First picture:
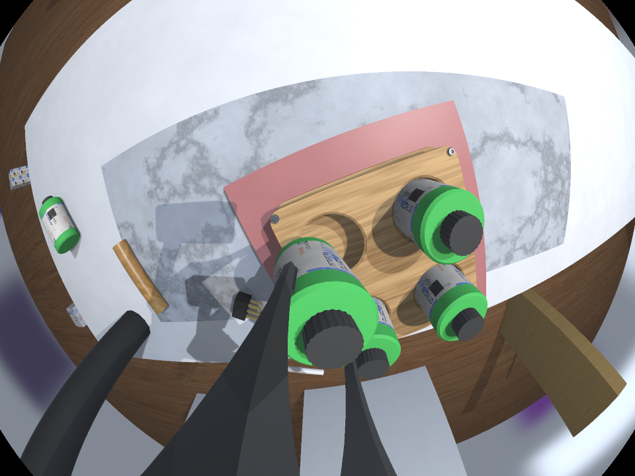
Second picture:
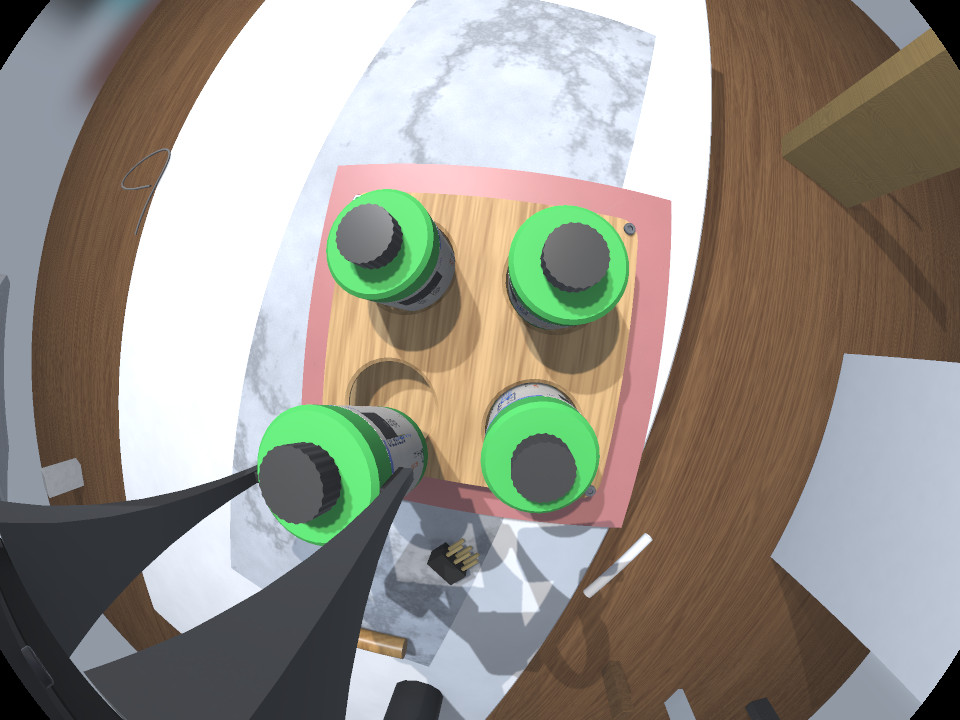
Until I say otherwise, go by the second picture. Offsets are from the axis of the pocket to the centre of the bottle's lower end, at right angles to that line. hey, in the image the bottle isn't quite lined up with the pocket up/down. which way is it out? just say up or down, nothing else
down
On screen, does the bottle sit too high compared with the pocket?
No
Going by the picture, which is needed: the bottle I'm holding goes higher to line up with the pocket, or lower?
higher
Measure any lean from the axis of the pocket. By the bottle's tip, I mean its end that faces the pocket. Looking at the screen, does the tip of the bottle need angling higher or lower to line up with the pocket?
Higher
